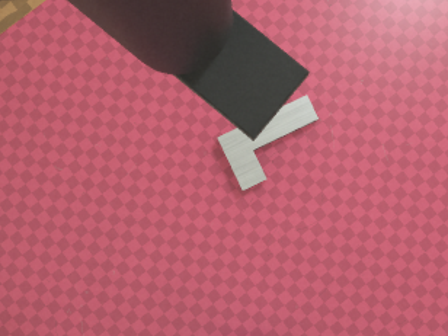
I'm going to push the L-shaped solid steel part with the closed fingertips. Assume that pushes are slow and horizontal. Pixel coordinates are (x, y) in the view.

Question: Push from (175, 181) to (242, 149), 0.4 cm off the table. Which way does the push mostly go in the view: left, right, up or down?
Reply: right

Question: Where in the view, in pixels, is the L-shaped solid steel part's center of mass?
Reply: (263, 139)

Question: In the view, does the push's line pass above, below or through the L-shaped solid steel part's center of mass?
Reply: Through it

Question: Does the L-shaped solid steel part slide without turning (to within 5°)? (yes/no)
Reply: yes
